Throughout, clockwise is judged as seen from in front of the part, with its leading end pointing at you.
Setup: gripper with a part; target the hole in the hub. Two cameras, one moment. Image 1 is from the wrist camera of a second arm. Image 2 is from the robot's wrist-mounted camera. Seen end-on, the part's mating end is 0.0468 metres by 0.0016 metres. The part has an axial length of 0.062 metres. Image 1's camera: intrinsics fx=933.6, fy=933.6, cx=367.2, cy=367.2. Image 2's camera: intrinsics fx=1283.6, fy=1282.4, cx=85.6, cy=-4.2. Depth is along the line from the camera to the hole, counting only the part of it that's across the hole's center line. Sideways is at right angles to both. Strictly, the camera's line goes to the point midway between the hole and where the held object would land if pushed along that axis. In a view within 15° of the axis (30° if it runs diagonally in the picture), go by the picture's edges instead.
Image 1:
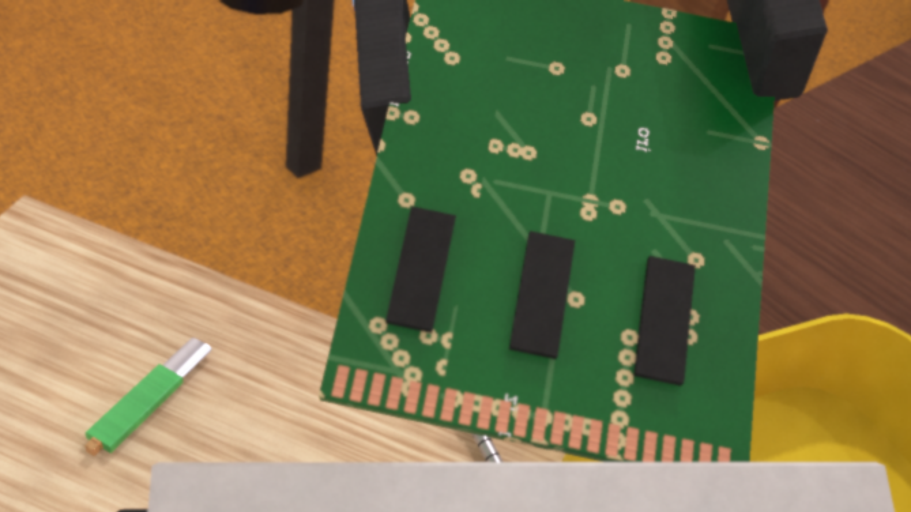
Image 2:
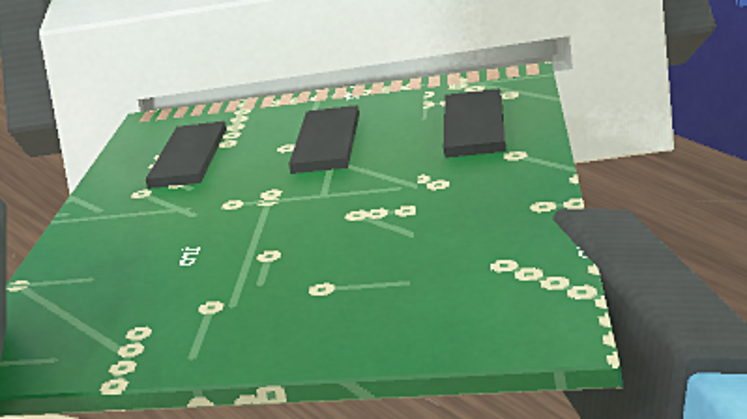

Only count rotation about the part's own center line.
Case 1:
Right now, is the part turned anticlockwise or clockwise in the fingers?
clockwise
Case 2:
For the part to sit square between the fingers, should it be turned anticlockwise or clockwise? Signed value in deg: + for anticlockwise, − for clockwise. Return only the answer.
14
